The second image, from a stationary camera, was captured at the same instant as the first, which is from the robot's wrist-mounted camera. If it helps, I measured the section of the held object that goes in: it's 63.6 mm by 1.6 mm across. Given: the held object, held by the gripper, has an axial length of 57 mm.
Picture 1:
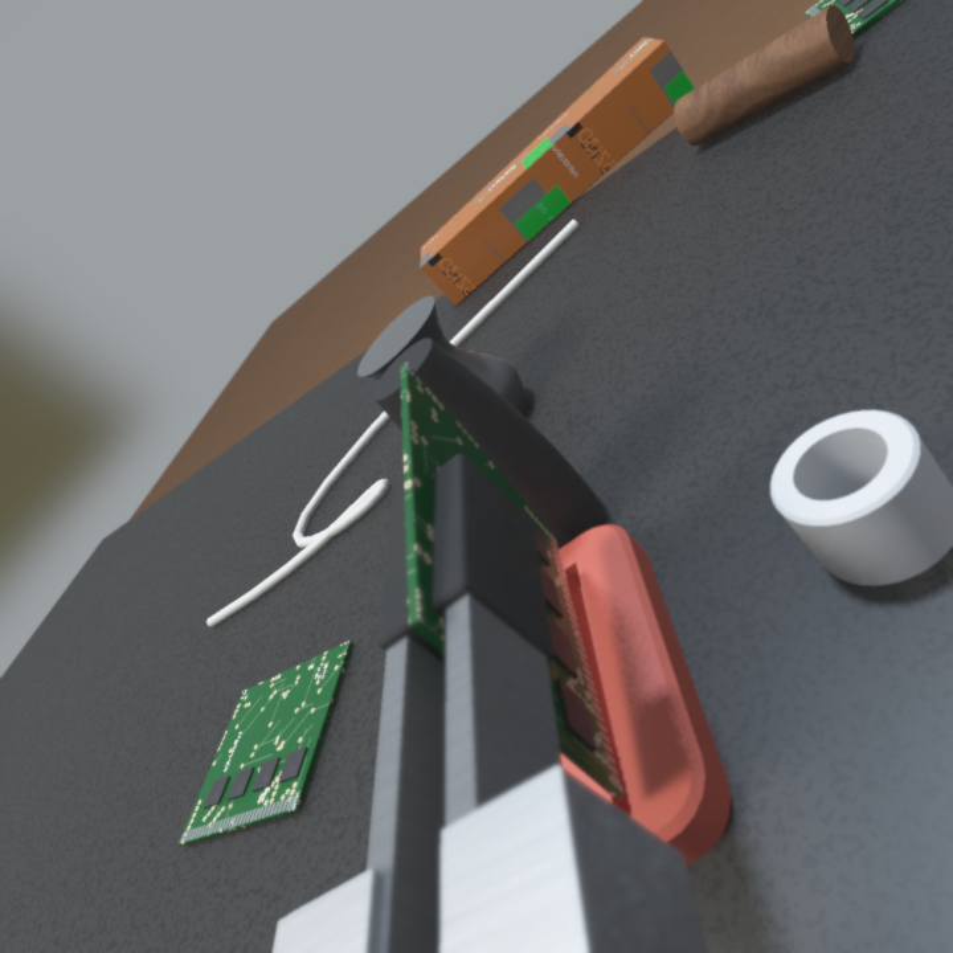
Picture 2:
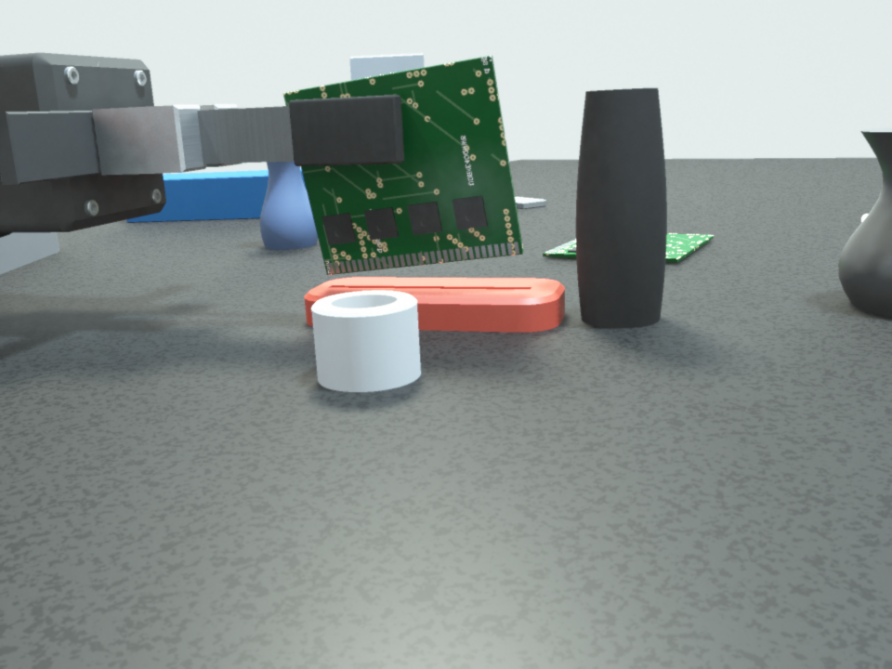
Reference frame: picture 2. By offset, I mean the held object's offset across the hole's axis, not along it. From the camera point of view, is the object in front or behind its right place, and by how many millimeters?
In front, 2.4 mm
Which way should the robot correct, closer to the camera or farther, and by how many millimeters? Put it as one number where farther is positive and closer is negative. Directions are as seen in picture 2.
+2.4 mm
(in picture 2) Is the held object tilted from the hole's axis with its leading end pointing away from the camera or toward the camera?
away
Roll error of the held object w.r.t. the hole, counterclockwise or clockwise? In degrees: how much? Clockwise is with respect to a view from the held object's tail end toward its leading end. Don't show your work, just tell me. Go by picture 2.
0°
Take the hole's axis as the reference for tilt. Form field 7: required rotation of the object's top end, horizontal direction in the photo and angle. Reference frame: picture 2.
Right, 8°
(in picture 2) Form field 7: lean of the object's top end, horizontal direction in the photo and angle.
Left, 8°
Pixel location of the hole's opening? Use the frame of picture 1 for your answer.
[592, 669]
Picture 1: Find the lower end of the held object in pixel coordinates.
[580, 645]
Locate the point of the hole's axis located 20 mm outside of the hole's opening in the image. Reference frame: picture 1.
[530, 617]
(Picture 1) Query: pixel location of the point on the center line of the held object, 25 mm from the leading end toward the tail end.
[514, 577]
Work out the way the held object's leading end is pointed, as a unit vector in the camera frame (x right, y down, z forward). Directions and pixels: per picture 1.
[0.55, 0.62, 0.56]
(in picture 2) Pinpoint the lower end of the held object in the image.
[422, 264]
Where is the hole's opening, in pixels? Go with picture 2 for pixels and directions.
[427, 287]
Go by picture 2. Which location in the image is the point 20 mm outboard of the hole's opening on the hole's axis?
[423, 223]
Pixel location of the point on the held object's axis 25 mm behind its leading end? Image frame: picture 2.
[406, 184]
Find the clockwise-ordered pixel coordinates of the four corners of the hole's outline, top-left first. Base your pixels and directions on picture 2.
[327, 287], [331, 285], [532, 287], [530, 289]
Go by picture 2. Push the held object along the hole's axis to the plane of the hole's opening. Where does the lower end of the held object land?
[423, 289]
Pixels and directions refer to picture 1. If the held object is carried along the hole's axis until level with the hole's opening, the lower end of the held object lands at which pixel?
[603, 664]
